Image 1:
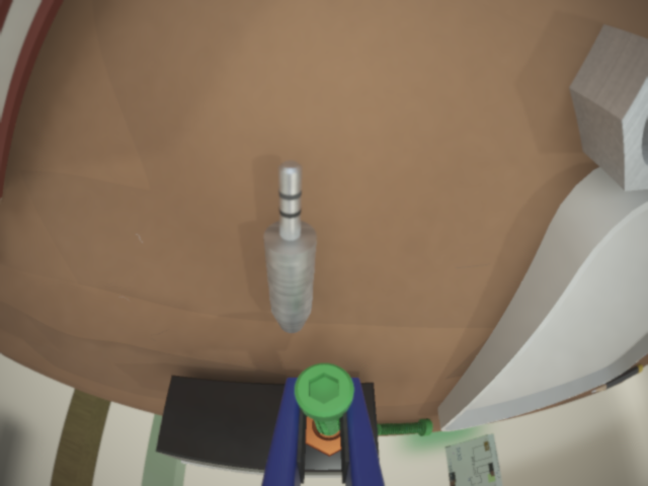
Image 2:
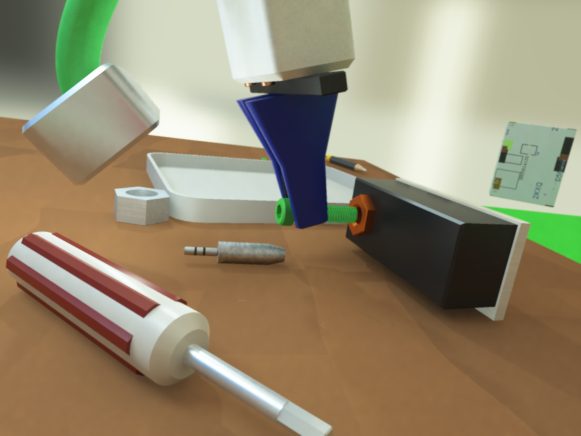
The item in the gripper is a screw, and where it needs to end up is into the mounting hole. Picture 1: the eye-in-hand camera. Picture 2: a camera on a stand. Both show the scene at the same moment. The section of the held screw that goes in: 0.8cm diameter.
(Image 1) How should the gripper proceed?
It's lined up and straight, so push it straight in.
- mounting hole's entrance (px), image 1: [328, 424]
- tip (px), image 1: [328, 424]
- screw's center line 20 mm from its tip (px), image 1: [326, 409]
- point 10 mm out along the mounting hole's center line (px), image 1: [327, 418]
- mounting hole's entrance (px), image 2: [356, 215]
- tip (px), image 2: [354, 214]
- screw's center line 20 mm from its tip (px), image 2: [315, 213]
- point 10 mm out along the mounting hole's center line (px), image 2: [337, 214]
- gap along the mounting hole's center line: 1.1 mm
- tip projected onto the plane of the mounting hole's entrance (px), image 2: [356, 215]
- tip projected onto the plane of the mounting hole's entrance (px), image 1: [328, 425]
